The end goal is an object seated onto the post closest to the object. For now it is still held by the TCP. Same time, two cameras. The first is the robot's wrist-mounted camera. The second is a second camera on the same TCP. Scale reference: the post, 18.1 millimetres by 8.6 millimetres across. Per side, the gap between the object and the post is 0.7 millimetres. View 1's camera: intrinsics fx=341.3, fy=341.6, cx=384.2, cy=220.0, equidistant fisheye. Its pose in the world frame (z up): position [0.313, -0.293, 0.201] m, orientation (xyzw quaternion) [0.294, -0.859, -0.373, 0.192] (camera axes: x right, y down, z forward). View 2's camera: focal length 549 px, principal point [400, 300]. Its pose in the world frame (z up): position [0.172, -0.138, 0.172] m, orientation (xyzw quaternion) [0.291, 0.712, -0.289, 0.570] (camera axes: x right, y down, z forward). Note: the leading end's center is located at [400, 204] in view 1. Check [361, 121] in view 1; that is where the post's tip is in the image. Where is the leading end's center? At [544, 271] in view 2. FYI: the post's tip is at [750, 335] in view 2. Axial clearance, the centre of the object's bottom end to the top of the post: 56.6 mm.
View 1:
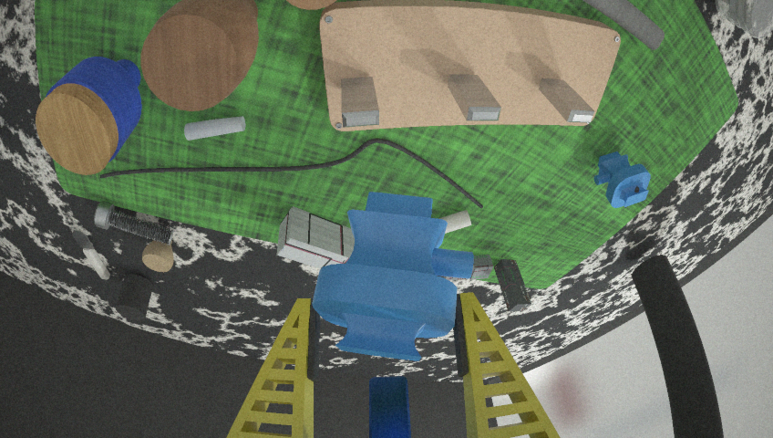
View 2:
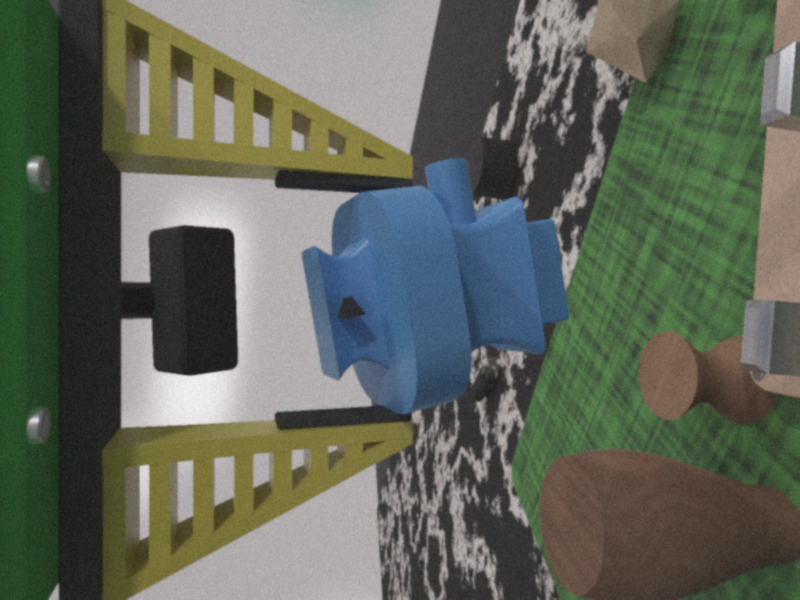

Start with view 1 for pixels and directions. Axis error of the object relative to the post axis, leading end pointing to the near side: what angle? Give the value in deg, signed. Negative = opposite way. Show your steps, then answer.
If it were straight, the object would be seen about 47° from end-on
It's seen about 58° from end-on
Its rear end leans 58 - 47 = 11° to the far side, so its leading end points to the near side
So: 11

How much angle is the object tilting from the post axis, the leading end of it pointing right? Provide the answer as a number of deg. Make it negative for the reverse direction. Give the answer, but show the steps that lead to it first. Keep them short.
Leading end at [400, 204]
50 mm back along its center line: [380, 342]
If it were straight, that would be at [424, 333]
The difference has a component of 45.3 px left
At about 3.41 px/mm, that's 45.3 / 3.41 = 13.3 mm
Its rear end leans asin(13.3 / 50) = 15° that way, so its leading end points right
So: 15

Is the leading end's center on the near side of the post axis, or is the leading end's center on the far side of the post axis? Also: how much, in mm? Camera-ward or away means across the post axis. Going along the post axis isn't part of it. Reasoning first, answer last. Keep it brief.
View 1: leading end at [400, 204], post at [361, 121]
View 2: leading end at [544, 271], post at [750, 335]
Let g be the gap along the axis, d the offset away from view 1's camera, and s the offset to the right in view 1
s ≈ 10.9 mm
In view 1 it looks 31.2 mm out along the axis: 0.54 g + 0.84 d - 0.05 s = 31.2
In view 2 it looks 40.8 mm out along the axis: 0.73 g - 0.68 d + 0.06 s = 40.8
Solving: g = 56.4 mm, d = 1.5 mm
So: far side, 1.5 mm

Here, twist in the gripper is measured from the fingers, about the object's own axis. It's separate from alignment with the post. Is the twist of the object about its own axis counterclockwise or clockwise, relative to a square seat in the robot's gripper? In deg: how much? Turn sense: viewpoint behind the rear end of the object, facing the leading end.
counterclockwise, 1°

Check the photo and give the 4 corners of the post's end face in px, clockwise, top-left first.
[346, 118], [375, 116], [375, 123], [346, 126]

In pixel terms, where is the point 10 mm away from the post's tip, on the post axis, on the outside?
[362, 132]

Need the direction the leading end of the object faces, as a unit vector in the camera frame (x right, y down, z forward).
[0.14, -0.87, 0.48]

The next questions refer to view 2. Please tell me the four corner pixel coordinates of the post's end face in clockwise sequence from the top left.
[745, 307], [760, 307], [755, 364], [740, 362]

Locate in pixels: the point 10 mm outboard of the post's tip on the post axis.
[715, 332]

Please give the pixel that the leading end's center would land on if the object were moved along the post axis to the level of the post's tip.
[755, 291]

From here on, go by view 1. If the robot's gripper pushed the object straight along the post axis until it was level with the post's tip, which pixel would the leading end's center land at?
[383, 120]

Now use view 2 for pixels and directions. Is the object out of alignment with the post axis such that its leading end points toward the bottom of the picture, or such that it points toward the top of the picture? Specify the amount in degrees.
up, 14°

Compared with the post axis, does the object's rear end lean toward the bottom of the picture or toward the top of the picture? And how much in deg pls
down, 14°
